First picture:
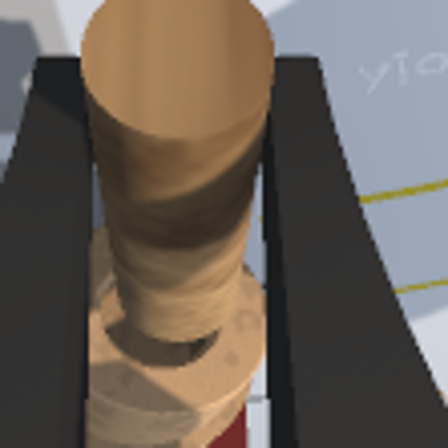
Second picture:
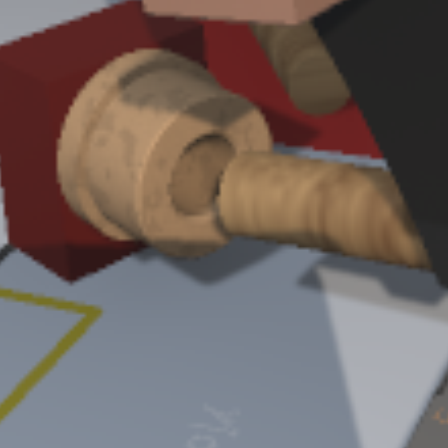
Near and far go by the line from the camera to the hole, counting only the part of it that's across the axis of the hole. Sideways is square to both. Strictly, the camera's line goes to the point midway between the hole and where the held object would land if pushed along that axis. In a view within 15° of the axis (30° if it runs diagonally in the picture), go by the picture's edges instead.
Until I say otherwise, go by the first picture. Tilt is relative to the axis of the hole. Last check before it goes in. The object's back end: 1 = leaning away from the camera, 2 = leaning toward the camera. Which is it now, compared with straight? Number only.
2
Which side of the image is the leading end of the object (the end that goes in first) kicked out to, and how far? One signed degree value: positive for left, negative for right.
-8°
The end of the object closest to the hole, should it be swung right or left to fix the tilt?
It should be swung left.
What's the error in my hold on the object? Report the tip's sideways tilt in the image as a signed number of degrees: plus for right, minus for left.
8°
